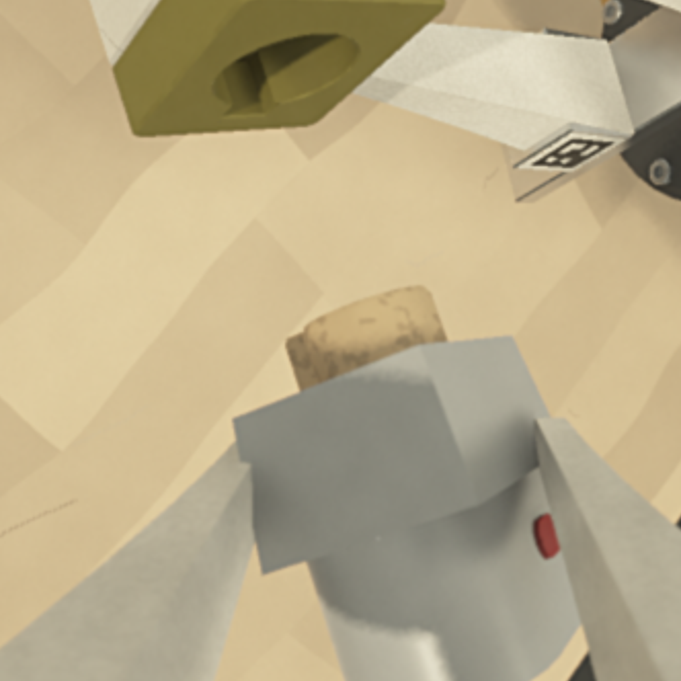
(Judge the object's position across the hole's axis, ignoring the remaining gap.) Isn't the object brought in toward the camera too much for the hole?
No
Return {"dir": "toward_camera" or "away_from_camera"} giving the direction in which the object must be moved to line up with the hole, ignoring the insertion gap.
{"dir": "toward_camera"}
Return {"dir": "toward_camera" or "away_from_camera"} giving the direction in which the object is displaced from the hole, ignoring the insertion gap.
{"dir": "away_from_camera"}
